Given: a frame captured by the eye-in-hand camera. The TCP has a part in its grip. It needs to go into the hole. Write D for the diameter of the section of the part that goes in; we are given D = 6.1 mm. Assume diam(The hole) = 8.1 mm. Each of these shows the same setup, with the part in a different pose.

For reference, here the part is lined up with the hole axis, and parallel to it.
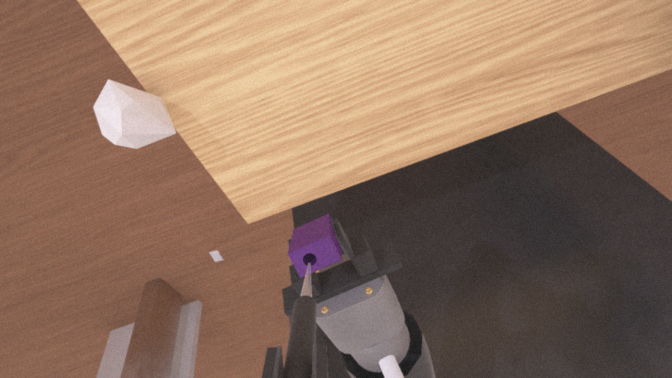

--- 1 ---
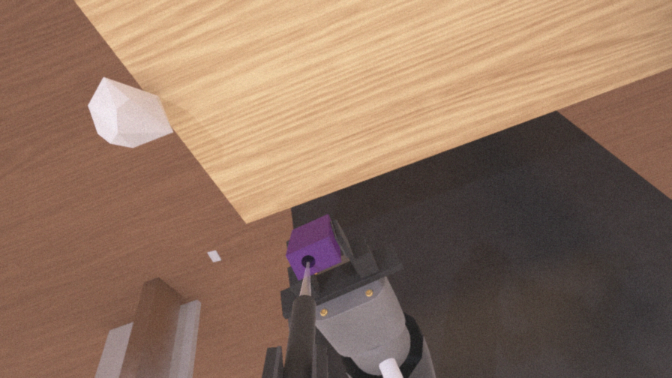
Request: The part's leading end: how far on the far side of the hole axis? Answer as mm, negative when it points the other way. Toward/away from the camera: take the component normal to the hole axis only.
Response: 0.5
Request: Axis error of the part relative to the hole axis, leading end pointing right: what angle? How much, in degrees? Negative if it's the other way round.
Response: 0

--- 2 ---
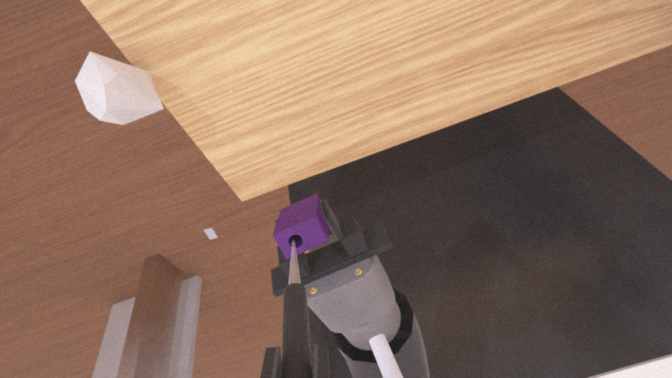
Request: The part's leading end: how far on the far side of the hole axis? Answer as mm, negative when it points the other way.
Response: -1.5
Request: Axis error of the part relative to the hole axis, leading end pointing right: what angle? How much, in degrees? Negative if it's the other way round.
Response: -6

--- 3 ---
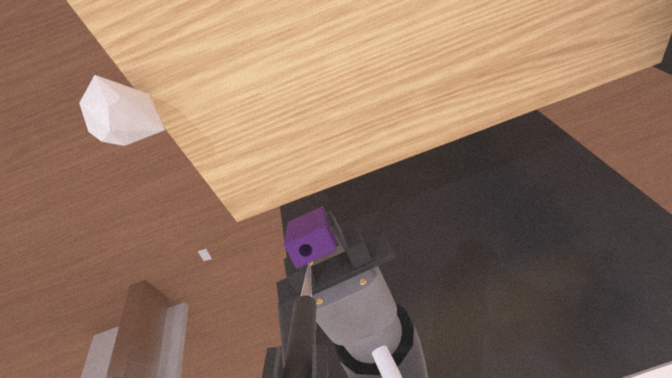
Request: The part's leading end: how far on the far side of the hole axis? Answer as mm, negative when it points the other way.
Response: 4.0
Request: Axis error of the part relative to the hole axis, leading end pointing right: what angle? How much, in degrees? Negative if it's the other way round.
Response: 2
